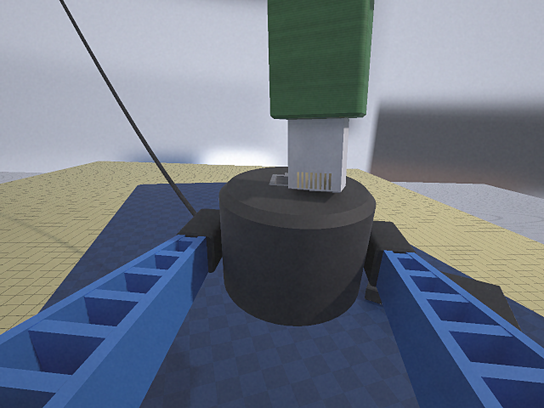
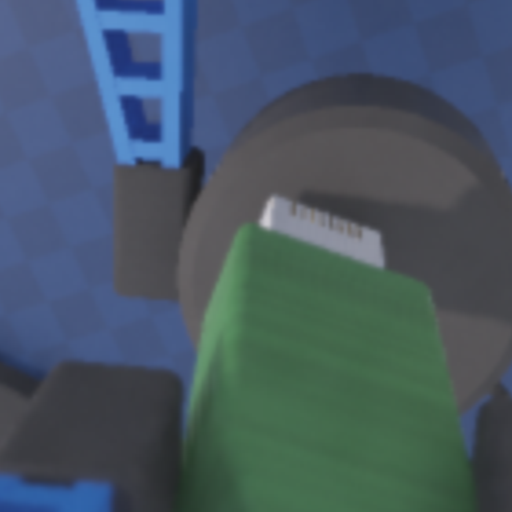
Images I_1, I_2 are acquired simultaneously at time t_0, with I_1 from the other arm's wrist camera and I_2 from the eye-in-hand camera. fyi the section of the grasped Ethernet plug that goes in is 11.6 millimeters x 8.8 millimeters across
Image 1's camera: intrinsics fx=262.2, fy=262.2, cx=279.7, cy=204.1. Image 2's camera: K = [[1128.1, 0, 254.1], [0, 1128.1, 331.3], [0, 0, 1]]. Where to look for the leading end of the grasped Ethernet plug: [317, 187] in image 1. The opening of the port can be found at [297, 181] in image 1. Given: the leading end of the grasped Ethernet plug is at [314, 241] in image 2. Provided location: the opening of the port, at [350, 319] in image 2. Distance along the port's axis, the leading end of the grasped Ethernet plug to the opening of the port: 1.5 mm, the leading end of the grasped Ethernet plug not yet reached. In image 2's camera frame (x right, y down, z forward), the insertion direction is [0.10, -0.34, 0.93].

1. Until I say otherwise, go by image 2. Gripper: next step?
Swing the grasped Ethernet plug's tail end 4° left and 7° closer to the camera, pivoting on its tip. Roll it 17° counterclockwise, as seen from its tail end. Move the grasped Ethernet plug 4.6 mm right and 8.6 mm farther from the camera. Then push it straight in.
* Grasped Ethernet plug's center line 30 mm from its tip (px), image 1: [320, 36]
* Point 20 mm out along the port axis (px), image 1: [303, 98]
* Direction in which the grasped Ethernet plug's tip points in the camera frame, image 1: [0.02, 0.96, 0.28]
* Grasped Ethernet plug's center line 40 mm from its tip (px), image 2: [319, 459]
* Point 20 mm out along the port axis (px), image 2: [347, 393]
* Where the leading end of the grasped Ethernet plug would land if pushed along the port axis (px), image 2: [314, 237]
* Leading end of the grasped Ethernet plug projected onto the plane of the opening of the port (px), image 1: [316, 194]

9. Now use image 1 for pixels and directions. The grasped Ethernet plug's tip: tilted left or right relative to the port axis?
Right

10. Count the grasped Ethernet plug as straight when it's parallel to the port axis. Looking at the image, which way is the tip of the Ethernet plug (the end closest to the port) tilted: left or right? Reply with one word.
right
